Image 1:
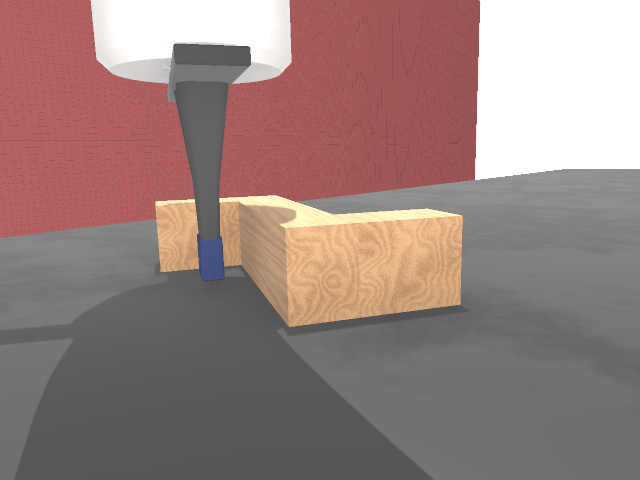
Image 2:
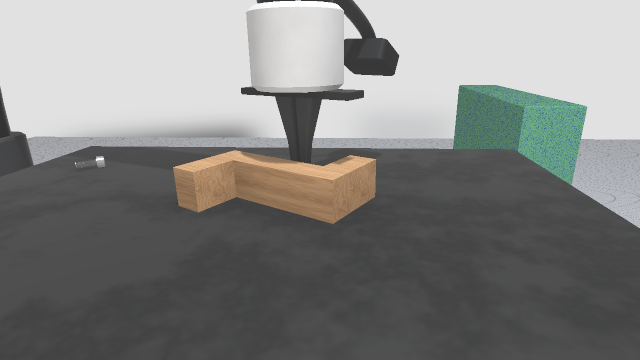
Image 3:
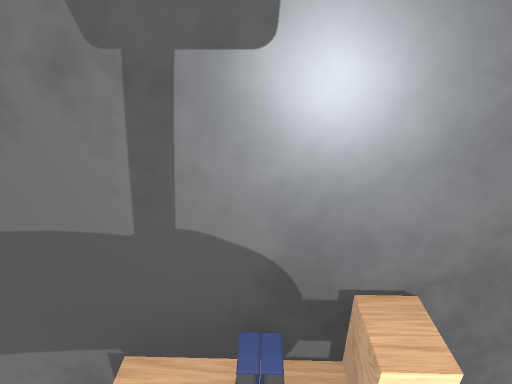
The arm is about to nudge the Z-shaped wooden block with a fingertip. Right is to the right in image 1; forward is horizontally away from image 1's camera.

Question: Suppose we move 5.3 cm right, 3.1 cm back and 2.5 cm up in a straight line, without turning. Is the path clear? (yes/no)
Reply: no
